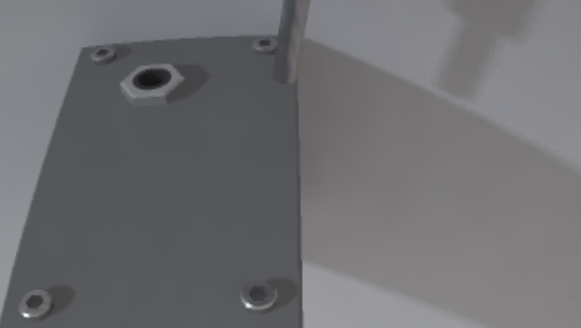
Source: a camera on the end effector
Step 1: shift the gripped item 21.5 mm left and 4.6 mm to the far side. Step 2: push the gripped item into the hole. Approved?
Not yet. Swing the gripped item's tail end 7° left and 2° to the far side, pivoting on its tip. Then make that move, and guide it straight in.
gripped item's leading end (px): (283, 79)
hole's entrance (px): (151, 78)
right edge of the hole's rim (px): (165, 77)
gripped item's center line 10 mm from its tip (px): (291, 30)
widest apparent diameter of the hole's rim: 28 px
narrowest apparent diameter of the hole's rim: 15 px
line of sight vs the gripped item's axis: 54°
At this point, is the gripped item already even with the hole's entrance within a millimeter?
yes
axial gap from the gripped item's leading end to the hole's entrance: 0.3 mm
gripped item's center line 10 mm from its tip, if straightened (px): (283, 28)
